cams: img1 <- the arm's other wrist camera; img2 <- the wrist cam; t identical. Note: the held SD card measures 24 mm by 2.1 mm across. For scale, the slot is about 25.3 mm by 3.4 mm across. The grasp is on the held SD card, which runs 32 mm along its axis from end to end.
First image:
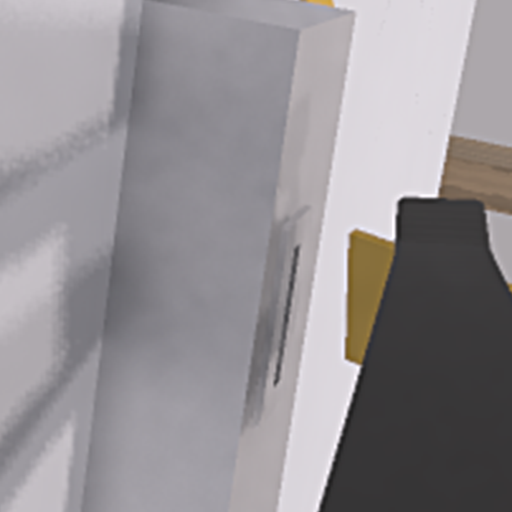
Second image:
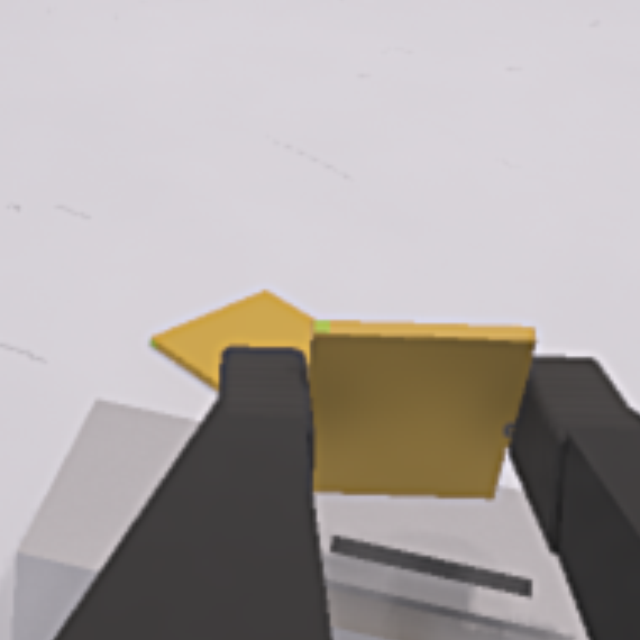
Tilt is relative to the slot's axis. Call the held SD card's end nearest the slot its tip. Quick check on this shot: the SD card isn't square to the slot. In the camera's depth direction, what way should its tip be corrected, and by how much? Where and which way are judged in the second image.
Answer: Toward the camera, 21.0°

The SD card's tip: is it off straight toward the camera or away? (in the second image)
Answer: Away, by 21.0°.

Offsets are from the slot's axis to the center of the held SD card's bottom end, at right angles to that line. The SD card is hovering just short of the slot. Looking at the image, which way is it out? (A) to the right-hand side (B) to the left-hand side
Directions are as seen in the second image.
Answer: B

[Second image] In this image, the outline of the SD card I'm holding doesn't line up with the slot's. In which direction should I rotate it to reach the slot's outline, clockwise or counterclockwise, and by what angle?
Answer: Clockwise, 11.2°.
